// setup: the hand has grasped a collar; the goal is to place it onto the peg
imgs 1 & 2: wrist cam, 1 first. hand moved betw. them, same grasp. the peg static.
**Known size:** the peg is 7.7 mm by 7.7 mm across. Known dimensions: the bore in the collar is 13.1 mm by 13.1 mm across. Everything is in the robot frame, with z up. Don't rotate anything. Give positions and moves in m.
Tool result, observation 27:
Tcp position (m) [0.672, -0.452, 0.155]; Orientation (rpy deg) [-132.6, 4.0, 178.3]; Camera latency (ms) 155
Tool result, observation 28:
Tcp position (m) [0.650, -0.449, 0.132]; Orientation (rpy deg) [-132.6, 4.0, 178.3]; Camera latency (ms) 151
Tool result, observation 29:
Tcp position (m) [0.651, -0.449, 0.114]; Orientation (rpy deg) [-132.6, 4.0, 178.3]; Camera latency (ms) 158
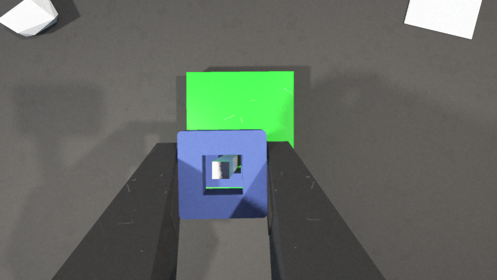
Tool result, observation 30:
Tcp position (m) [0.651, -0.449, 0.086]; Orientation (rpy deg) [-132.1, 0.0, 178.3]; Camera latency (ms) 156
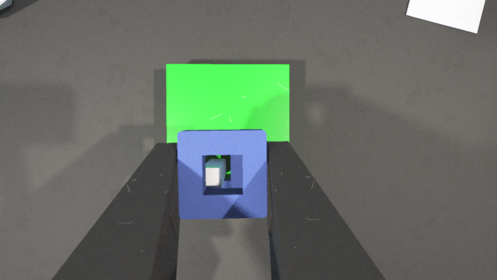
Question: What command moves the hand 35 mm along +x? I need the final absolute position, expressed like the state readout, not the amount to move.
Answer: [0.686, -0.449, 0.086]
